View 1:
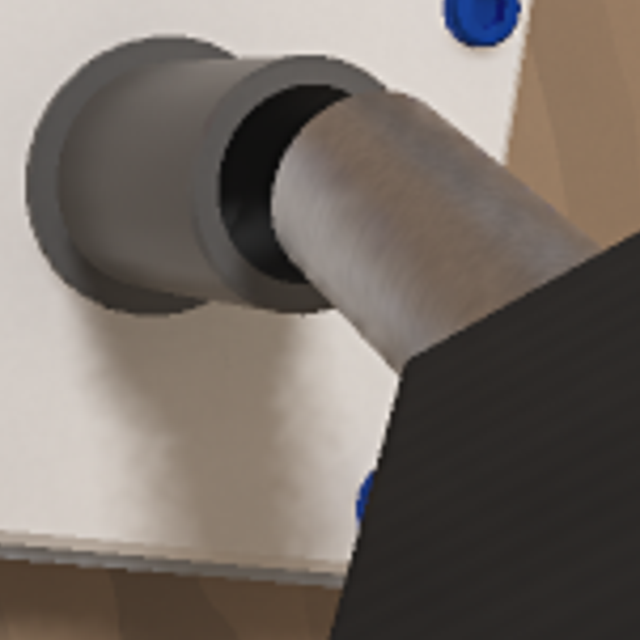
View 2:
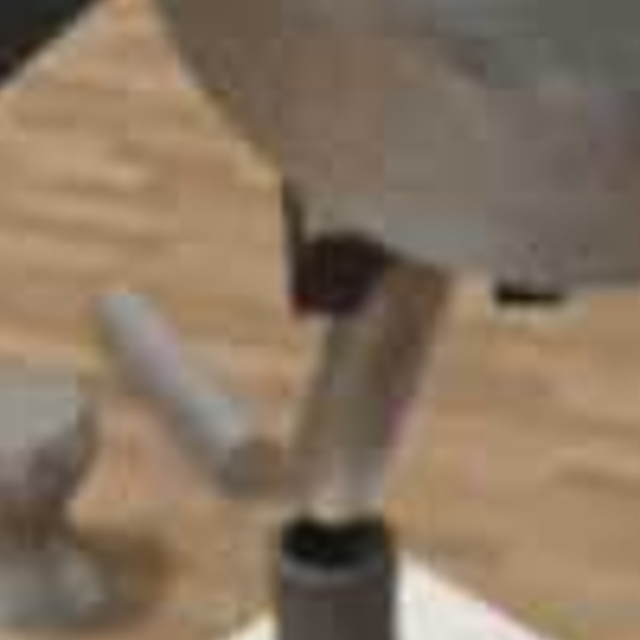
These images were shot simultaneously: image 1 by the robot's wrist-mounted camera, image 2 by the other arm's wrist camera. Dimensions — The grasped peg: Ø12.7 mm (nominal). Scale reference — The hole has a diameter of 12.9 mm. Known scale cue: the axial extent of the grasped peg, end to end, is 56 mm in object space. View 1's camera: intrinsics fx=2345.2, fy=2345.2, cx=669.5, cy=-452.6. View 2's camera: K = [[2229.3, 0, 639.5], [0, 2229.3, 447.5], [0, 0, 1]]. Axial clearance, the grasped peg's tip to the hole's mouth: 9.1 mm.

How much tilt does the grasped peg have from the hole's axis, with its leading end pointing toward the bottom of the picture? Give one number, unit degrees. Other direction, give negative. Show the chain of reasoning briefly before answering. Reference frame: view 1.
Leading end at x=366, y=187
10 mm back along its center line: x=431, y=248
If it were straight, that would be at x=435, y=191
The difference has a component of 57.2 px toward the bottom of the picture
At about 17.39 px/mm, that's 57.2 / 17.39 = 3.3 mm
Its tail end leans asin(3.3 / 10) = 19° that way, so its leading end points toward the top of the picture
=> -19
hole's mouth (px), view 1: x=309, y=183
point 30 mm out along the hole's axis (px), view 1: x=520, y=196
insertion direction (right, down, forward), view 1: [-0.52, 0.20, 0.83]
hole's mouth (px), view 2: x=331, y=539
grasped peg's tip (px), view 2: x=328, y=482
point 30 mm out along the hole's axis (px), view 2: x=320, y=342
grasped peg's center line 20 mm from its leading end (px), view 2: x=367, y=373
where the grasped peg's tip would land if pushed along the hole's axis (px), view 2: x=331, y=539
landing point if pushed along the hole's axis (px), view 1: x=310, y=183
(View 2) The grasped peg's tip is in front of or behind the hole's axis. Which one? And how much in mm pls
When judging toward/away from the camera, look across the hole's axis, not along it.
0.0 mm
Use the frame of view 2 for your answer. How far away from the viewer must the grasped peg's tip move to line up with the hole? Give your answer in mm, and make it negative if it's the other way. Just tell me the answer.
0.0
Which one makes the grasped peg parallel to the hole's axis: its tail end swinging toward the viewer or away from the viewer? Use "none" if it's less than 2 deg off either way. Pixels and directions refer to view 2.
away
